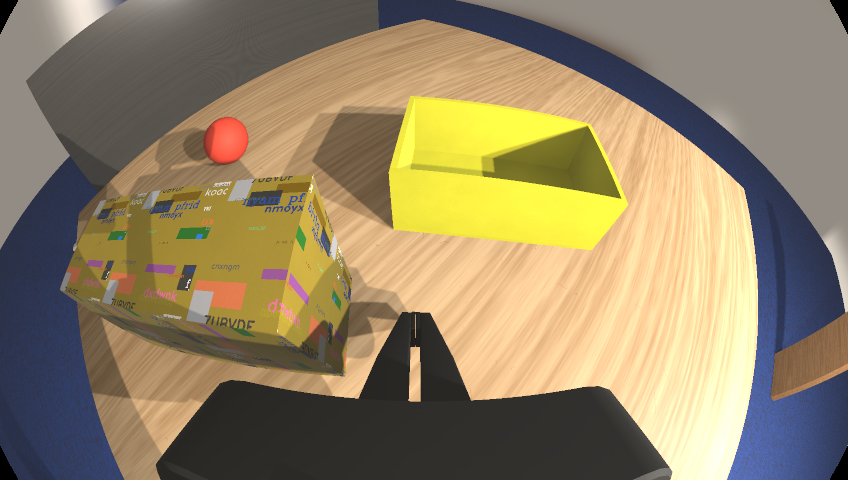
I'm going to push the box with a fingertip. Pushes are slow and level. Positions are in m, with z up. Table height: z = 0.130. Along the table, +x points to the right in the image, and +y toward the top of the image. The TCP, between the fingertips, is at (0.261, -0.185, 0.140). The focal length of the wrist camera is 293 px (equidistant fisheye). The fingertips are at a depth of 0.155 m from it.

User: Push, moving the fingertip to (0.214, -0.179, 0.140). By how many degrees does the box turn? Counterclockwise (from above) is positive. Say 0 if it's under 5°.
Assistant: 0
